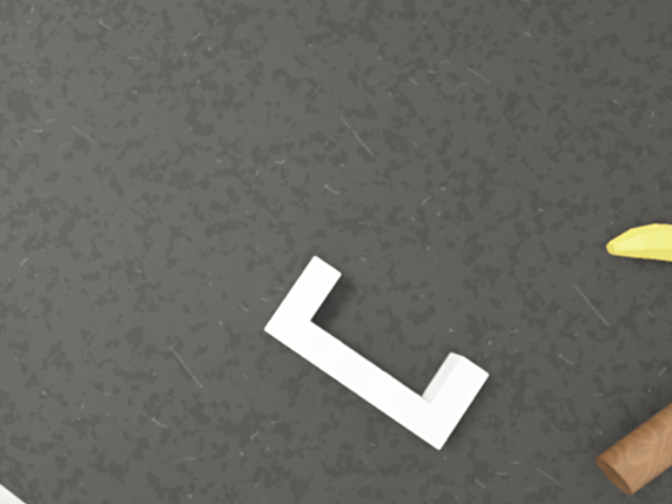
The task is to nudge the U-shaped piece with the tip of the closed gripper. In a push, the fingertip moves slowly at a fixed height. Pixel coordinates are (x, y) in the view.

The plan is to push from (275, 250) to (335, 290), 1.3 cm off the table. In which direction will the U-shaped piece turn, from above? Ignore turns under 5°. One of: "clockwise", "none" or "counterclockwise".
clockwise
